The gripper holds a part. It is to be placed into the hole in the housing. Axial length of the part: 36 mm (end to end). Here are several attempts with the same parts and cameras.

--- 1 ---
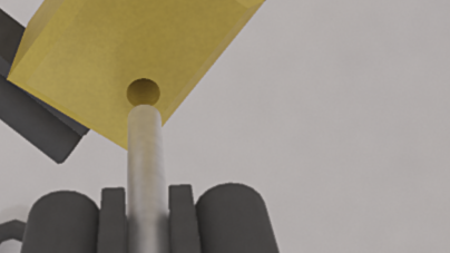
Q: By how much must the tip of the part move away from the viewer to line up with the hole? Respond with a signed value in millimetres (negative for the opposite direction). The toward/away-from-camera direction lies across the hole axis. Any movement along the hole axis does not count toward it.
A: 0
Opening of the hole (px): (143, 93)

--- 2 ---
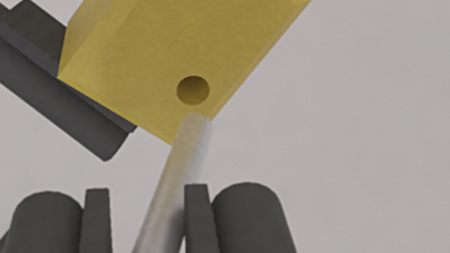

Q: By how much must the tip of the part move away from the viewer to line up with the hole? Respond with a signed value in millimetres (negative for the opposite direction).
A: -1
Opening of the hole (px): (193, 90)

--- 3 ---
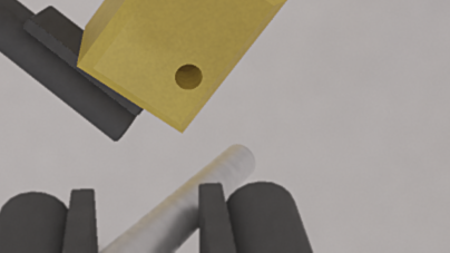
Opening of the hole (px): (188, 77)

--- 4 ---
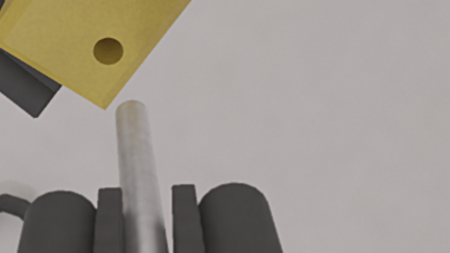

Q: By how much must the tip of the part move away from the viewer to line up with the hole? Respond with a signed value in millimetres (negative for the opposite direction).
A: 0
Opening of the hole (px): (108, 51)

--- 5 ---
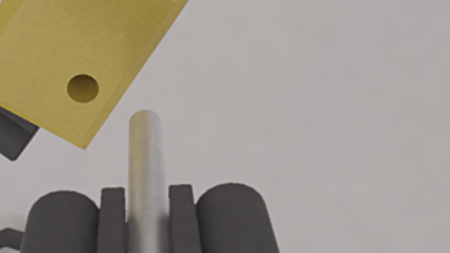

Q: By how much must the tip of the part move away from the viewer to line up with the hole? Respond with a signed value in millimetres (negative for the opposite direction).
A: 2
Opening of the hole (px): (82, 88)

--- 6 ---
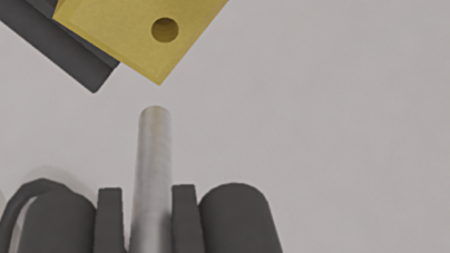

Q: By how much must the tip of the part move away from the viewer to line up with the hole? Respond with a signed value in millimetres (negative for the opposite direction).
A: -1
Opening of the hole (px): (165, 30)

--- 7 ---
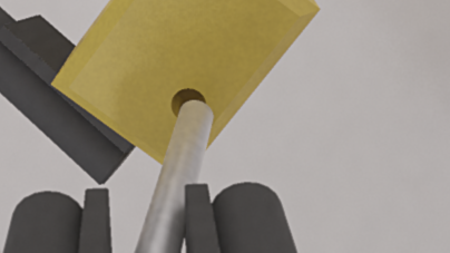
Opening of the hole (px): (188, 105)

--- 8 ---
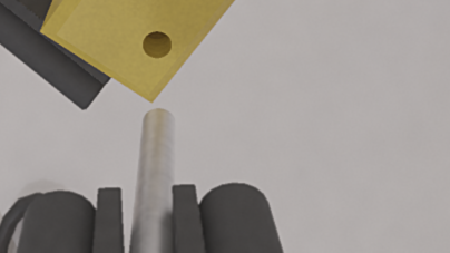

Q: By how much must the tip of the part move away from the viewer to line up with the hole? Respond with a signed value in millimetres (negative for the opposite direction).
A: -1
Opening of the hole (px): (157, 44)
